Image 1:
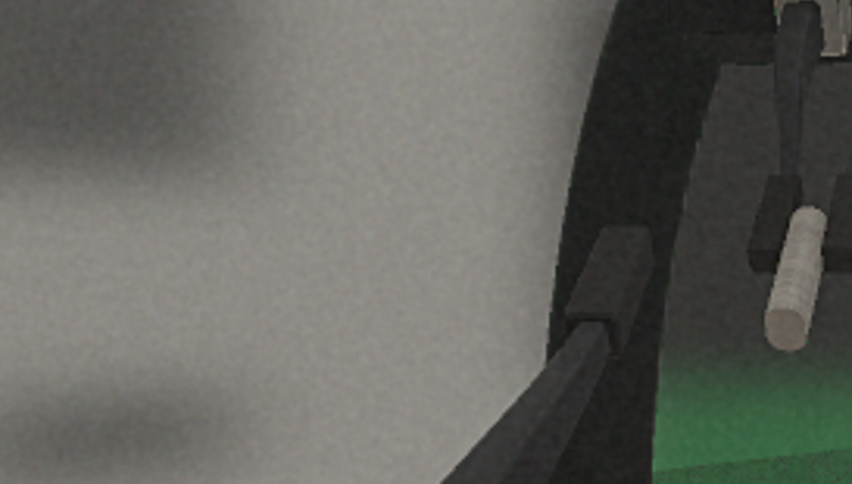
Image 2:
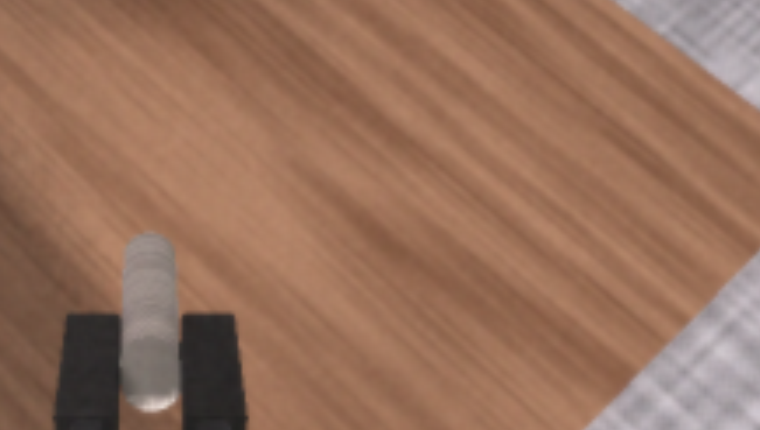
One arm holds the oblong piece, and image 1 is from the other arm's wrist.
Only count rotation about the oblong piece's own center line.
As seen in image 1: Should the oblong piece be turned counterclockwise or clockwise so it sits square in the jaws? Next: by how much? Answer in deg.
4° counterclockwise
